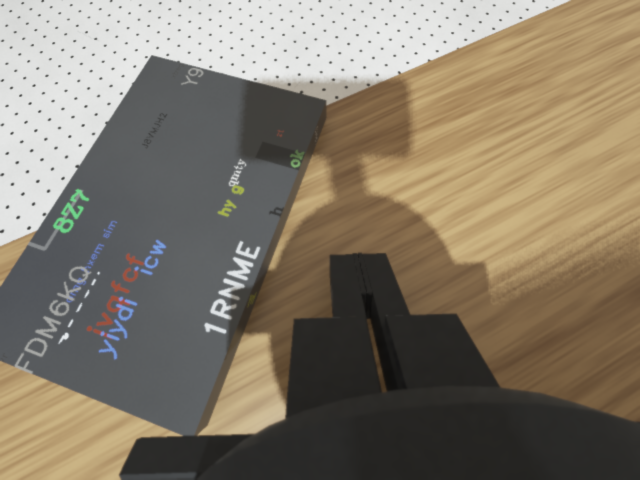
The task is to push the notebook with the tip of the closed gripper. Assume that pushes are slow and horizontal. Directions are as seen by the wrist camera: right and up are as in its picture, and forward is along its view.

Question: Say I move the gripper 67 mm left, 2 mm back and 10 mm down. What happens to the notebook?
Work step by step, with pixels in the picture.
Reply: The push goes from [356, 264] to [184, 291].
In the picture, it goes mostly left.
The center of mass is at [175, 212].
The push's line passes below the center of mass.
Pushing left, below the center of mass, turns it clockwise.
Answer: It slides, and turns clockwise by about 25° (seen from above).

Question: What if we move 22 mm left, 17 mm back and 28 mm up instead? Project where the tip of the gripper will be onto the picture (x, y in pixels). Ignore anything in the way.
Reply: [297, 184]

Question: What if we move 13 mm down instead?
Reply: [356, 297]
